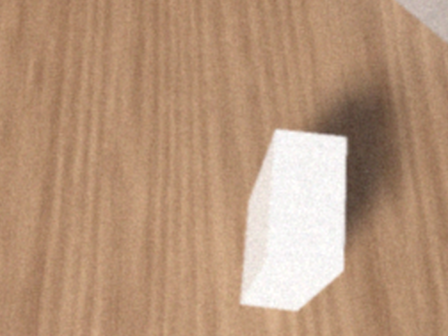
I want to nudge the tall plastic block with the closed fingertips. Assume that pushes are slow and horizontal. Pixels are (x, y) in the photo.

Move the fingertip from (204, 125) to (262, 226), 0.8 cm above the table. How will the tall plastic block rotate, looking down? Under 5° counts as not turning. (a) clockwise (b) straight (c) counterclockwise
a
